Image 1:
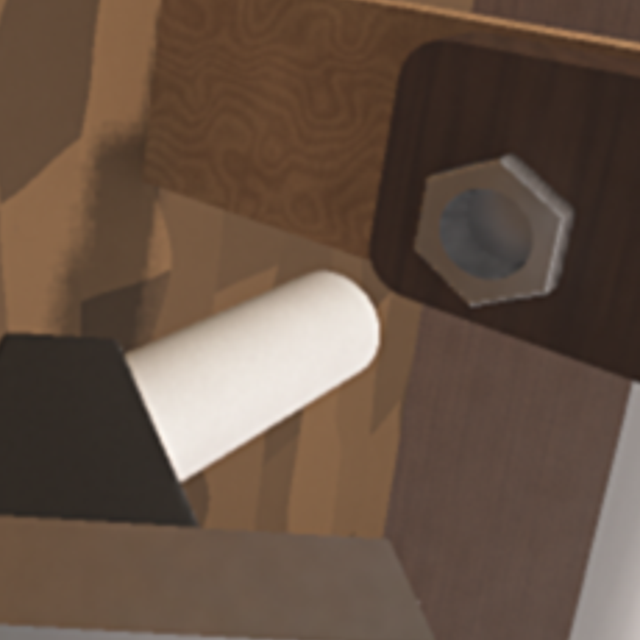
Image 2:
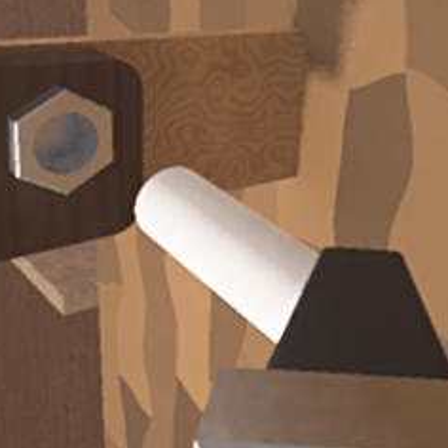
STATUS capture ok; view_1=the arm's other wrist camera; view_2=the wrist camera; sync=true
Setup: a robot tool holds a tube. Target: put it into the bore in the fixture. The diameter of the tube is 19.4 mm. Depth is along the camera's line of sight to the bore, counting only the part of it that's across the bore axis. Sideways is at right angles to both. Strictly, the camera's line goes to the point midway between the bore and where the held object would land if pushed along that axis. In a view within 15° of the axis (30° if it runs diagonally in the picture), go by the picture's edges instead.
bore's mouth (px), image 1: (484, 234)
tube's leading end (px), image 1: (329, 323)
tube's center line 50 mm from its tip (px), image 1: (162, 411)
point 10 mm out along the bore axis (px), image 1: (467, 244)
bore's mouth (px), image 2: (66, 143)
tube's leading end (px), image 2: (171, 202)
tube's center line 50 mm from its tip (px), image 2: (282, 285)
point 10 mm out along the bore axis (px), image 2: (78, 152)
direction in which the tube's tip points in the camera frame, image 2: [-0.67, -0.27, 0.69]
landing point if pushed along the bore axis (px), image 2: (74, 134)
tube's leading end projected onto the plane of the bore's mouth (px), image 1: (471, 241)
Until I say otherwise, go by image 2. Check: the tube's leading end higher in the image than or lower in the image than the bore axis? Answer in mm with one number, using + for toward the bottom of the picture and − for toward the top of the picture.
-2.3
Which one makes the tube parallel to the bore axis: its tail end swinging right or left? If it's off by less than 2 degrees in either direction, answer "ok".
ok
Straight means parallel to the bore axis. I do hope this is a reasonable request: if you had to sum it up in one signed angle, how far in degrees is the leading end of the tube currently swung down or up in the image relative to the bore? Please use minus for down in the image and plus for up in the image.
+2°
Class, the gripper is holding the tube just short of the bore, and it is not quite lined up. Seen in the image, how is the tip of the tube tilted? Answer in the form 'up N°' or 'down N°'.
up 2°
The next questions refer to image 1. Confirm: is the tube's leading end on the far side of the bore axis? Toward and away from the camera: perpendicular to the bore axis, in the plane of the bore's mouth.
yes
